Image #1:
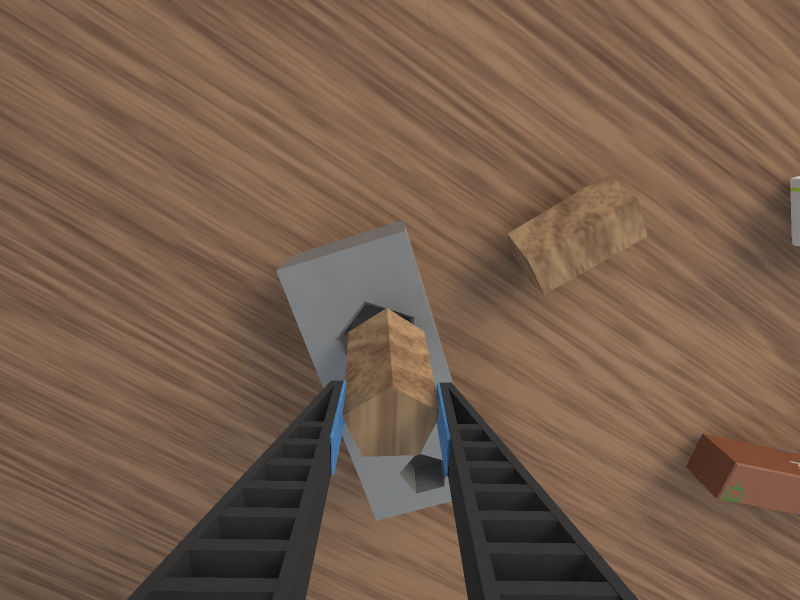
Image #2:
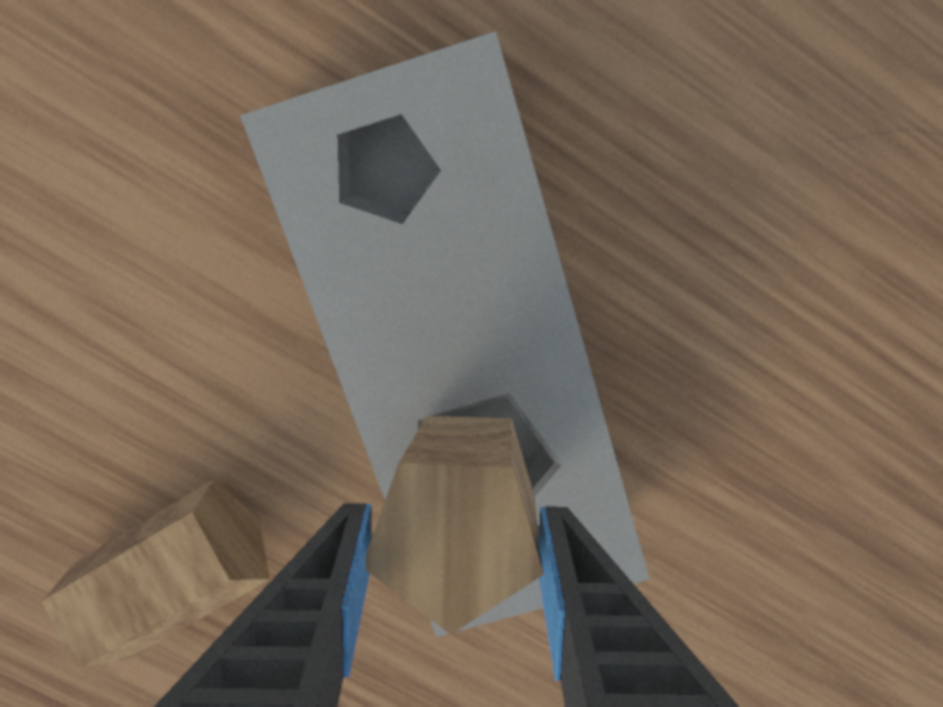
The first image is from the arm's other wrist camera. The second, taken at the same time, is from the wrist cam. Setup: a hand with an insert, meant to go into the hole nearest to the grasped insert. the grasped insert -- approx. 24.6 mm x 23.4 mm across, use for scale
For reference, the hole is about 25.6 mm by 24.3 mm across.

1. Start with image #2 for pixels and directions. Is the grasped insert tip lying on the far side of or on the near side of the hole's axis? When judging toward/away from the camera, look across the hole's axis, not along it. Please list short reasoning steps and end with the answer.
Image #2: tip at [467, 474], hole at [482, 464]
Image #1: tip at [386, 342], hole at [378, 341]
Let g be the gap along the axis, d the offset away from image #2's camera, and s the offset to the right in image #2
s ≈ -2.8 mm
In image #2 it looks 1.7 mm out along the axis: 0.42 g + 0.91 d + 0.02 s = 1.7
In image #1 it looks 0.0 mm out along the axis: 0.38 g - 0.92 d + 0.13 s = 0.0
Solving: g = 2.7 mm, d = 0.7 mm
Answer: far side
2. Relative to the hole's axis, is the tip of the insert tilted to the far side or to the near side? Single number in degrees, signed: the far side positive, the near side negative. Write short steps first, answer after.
If it were straight, the insert would be seen about 25° from end-on
It's seen about 14° from end-on
Its rear end leans 25 - 14 = 11° to the near side, so its tip points to the far side
Answer: 11
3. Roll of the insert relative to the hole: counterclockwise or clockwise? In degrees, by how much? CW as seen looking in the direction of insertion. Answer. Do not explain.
clockwise, 19°
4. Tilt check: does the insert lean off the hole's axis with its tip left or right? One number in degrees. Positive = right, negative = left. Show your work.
Tip at [467, 474]
30 mm back along its center line: [456, 523]
If it were straight, that would be at [468, 563]
The difference has a component of 10.1 px left
At about 6.9 px/mm, that's 10.1 / 6.9 = 1.5 mm
Its rear end leans asin(1.5 / 30) = 3° that way, so its tip points right
Answer: 3
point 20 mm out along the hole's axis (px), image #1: [375, 367]
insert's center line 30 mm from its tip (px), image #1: [390, 404]
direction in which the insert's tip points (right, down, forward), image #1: [-0.06, -0.48, 0.88]
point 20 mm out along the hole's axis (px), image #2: [485, 516]
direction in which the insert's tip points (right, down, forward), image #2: [0.05, -0.09, 0.99]
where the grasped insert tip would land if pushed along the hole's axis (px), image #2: [467, 468]
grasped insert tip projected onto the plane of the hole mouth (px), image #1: [386, 338]
